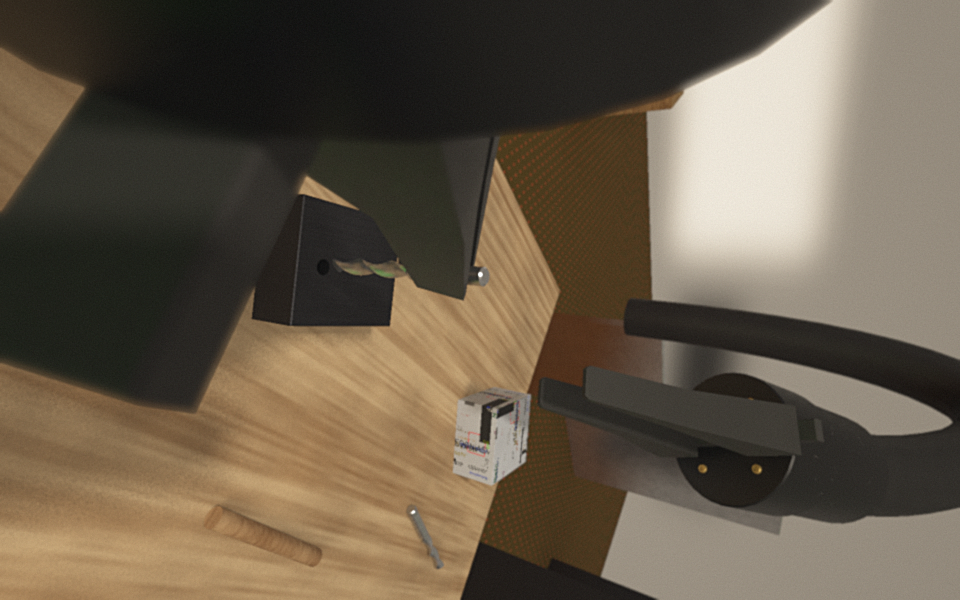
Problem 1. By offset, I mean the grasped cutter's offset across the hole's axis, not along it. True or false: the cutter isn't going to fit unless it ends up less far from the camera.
False
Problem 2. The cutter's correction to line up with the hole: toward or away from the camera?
Away
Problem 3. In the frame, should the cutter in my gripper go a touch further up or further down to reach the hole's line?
down
